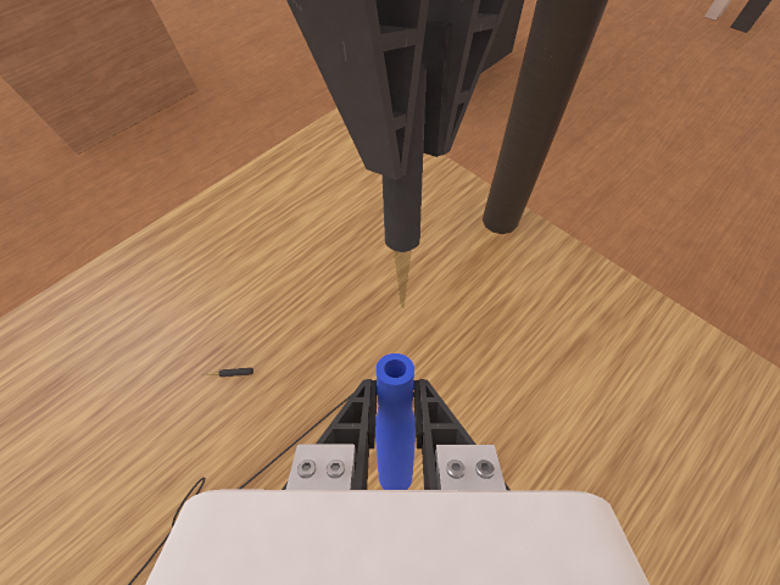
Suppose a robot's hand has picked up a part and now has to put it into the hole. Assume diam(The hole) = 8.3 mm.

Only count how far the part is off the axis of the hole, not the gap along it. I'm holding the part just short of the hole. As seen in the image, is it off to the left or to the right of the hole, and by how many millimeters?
To the right, 2 mm
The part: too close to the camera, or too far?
Too far
